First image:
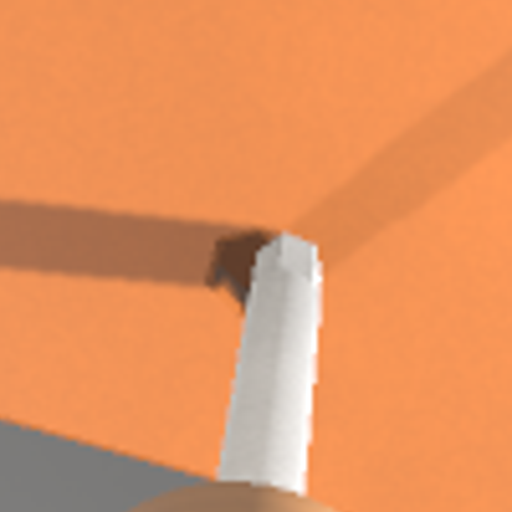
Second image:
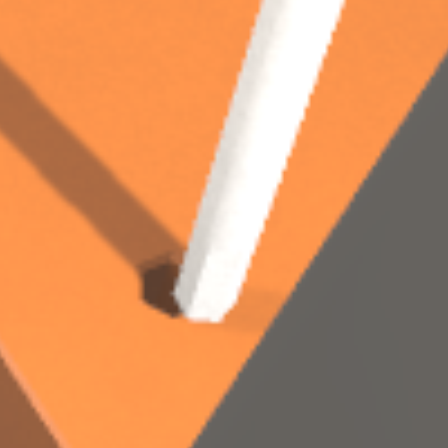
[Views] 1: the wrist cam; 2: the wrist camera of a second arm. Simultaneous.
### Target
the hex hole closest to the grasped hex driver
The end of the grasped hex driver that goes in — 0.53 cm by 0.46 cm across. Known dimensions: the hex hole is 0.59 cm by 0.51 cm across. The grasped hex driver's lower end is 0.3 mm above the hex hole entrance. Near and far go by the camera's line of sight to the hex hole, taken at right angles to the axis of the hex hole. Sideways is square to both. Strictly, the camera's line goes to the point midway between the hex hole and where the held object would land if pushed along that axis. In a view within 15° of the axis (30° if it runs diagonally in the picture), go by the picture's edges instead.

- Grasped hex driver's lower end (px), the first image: (289, 264)
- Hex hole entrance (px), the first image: (250, 270)
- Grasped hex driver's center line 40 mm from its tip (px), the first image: (264, 453)
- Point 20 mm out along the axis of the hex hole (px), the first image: (240, 336)
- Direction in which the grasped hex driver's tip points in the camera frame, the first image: [0.10, -0.13, 0.99]
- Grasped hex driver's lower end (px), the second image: (203, 300)
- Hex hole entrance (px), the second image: (173, 284)
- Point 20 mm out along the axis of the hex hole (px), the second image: (237, 117)
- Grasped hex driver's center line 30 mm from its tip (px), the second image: (288, 44)
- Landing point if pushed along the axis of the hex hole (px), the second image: (202, 302)
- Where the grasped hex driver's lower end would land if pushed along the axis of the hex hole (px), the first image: (289, 263)
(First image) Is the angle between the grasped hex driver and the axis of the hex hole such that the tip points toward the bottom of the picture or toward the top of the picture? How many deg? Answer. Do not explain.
Up, 4 degrees
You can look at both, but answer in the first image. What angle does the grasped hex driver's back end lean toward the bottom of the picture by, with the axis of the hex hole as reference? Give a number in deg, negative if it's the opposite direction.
4
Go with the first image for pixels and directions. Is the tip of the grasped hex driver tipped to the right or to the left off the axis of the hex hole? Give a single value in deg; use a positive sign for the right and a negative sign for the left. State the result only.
1
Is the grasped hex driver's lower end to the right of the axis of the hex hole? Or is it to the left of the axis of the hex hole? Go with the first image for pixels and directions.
Right
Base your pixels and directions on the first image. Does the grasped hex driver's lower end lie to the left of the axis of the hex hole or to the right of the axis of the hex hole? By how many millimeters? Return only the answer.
Right, 3 mm
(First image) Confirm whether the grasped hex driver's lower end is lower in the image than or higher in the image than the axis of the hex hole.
Higher
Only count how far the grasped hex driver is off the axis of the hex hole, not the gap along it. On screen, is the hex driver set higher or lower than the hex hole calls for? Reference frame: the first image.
higher
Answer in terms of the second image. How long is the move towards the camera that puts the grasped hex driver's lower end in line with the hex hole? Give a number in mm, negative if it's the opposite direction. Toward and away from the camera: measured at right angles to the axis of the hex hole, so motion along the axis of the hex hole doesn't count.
-1
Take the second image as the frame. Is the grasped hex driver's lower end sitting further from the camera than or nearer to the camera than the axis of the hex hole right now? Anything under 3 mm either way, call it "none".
none
